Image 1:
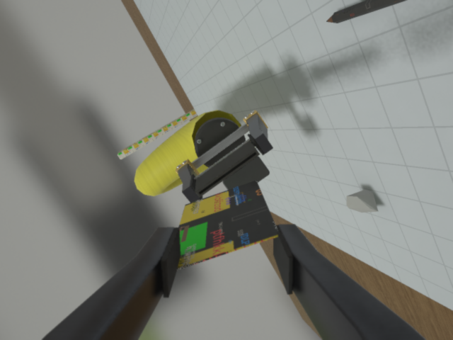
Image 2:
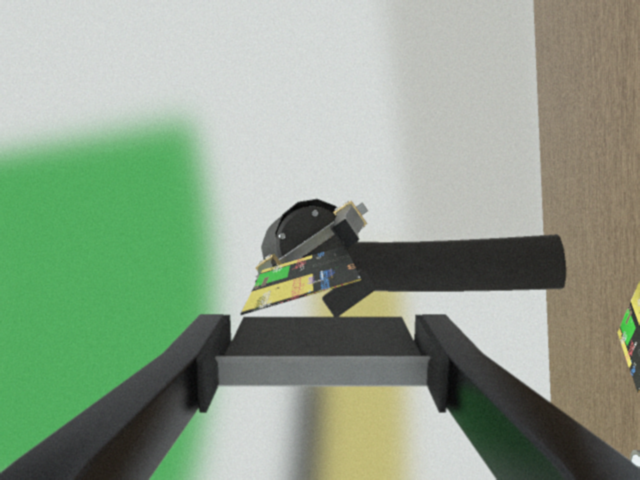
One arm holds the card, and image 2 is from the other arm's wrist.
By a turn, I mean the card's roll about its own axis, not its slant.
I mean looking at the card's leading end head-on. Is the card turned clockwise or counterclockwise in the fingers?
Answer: clockwise

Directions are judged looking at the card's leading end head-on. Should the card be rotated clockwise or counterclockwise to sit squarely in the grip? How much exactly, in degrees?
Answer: counterclockwise, 18 deg

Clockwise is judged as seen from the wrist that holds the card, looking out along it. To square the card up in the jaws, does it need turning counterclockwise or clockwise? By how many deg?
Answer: clockwise, 18 deg

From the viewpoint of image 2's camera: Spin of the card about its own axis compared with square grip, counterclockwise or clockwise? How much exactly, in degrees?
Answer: clockwise, 18 deg
